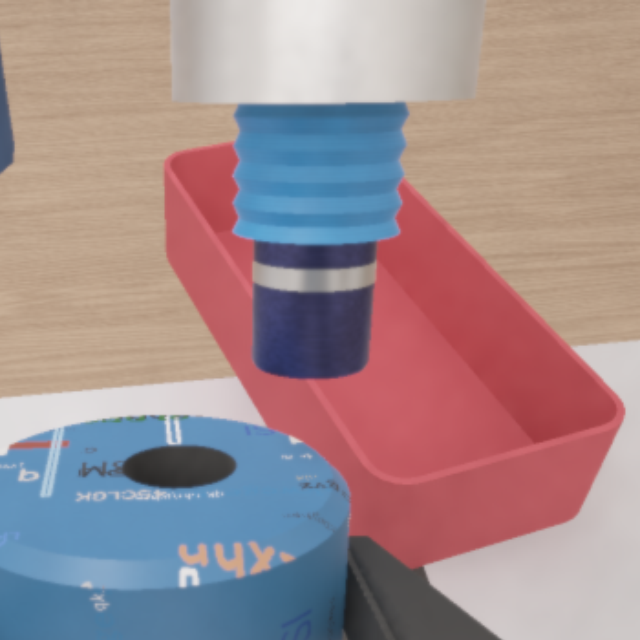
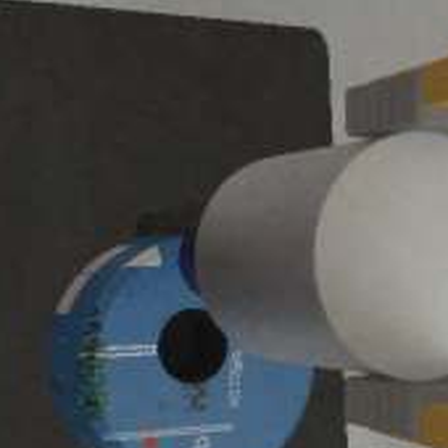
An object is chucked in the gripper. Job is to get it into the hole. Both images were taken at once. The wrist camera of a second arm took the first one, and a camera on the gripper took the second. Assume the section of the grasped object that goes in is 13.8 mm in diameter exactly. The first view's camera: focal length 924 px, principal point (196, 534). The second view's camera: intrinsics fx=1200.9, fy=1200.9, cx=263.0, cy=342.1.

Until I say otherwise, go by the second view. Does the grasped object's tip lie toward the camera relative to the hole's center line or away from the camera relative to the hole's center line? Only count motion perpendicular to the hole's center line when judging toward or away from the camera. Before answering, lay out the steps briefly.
The second view: tip at (213, 260), hole at (193, 346)
The first view: tip at (309, 363), hole at (179, 465)
Let g be the gap along the axis, d the offset away from the second view's camera, and s the offset downward in the second view
s ≈ -15.6 mm
In the second view it looks 0.9 mm out along the axis: 0.4 g + 0.91 d + 0.08 s = 0.9
In the first view it looks 11.6 mm out along the axis: 0.93 g - 0.38 d + 0.03 s = 11.6
Solving: g = 11.8 mm, d = -2.8 mm
Answer: Toward

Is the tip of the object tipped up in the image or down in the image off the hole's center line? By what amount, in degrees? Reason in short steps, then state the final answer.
Tip at (213, 260)
50 mm back along its center line: (361, 257)
If it were straight, that would be at (362, 260)
The difference has a component of 2.6 px up in the image
At about 7.33 px/mm, that's 2.6 / 7.33 = 0.4 mm
Its back end leans asin(0.4 / 50) = 0° that way
Answer: 0 degrees

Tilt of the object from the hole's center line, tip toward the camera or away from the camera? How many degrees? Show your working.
Tip at (213, 260)
50 mm back along its center line: (361, 257)
If it were straight, that would be at (362, 260)
The difference has a component of 0.4 px toward the camera
At about 6.3 px/mm, that's 0.4 / 6.3 = 0.1 mm
Its back end leans asin(0.1 / 50) = 0° that way
Answer: 0 degrees

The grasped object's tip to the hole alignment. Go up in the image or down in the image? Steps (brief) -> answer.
Tip at (213, 260), hole at (193, 346)
Gap along the axis ≈ 11.9 mm
Pushed straight in, it lands at (186, 259)
Its miss has a component of 85.3 px up in the image
Scale that way ≈ 5.45 px/mm
Offset = 85.3 / 5.45 = 15.7 mm
Answer: Down
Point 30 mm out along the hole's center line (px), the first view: (171, 207)
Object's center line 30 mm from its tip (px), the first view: (322, 80)
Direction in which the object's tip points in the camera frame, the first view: [0.01, 0.90, 0.44]
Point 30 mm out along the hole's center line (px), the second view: (266, 358)
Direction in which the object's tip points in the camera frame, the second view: [-0.44, -0.06, 0.89]
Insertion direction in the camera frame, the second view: [-0.44, -0.06, 0.89]
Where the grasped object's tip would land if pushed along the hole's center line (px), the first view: (306, 457)
